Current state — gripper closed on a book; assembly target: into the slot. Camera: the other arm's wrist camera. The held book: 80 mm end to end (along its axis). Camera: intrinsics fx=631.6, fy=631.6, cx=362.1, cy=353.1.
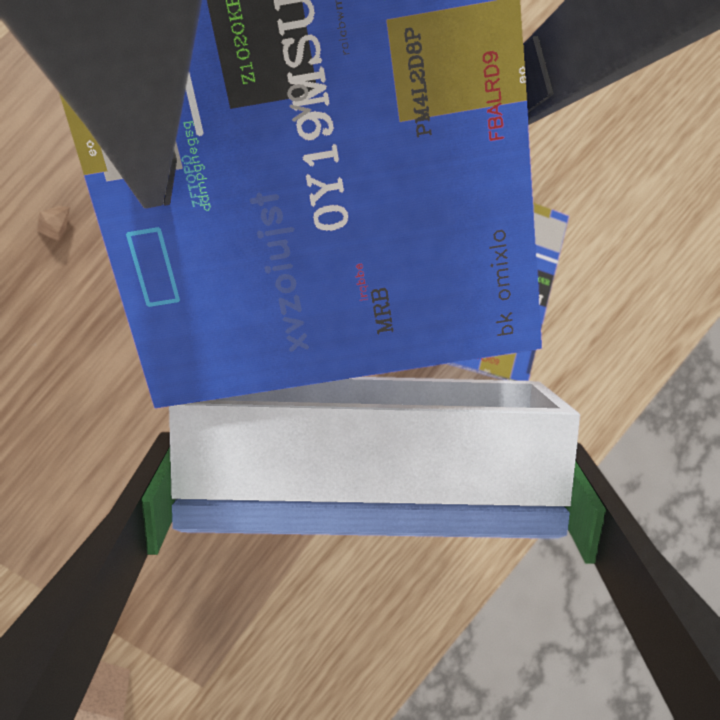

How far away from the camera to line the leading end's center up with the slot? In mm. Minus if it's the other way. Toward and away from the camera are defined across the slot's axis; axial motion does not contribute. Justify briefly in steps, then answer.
Leading end at (346, 361), slot at (373, 391)
Gap along the axis ≈ 10.1 mm
Pushed straight in, it lands at (345, 402)
Its miss has a component of 12.4 px toward the camera
Scale that way ≈ 1.05 px/mm
Offset = 12.4 / 1.05 = 11.8 mm
So: 11.8
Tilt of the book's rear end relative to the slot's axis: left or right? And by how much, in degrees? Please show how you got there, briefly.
Leading end at (346, 361)
50 mm back along its center line: (307, 144)
If it were straight, that would be at (352, 143)
The difference has a component of 43.1 px left
At about 4.59 px/mm, that's 43.1 / 4.59 = 9.4 mm
Its rear end leans asin(9.4 / 50) = 11° that way, so its leading end points right
So: left, 11°
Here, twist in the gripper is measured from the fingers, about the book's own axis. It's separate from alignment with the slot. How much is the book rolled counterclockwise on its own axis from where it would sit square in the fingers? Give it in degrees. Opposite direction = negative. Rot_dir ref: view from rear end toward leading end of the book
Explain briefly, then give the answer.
Across its leading end, its midline runs from (167, 389) to (529, 333)
Square in the fingers, that would run from (162, 418) to (498, 314)
So it's rolled about 23° clockwise
So: -23
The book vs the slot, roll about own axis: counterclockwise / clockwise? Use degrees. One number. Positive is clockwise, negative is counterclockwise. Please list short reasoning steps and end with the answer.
Across its leading end, its midline runs from (167, 389) to (529, 333)
Matched to the slot, that would run from (166, 390) to (528, 332)
So it's rolled about 1° clockwise
So: 1
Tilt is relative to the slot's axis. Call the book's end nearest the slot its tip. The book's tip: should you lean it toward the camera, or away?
toward
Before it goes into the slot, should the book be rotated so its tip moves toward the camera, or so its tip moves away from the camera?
It should be rotated so its tip moves toward the camera.
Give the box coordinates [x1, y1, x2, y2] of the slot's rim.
[187, 375, 560, 408]
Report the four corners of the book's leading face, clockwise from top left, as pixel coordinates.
(179, 372), (517, 319), (542, 349), (154, 409)
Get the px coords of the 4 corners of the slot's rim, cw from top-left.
(209, 375), (531, 383), (560, 408), (187, 399)
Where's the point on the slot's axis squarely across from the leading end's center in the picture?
(375, 353)
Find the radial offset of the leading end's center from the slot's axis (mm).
13.7 mm
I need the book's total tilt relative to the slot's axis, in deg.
14°
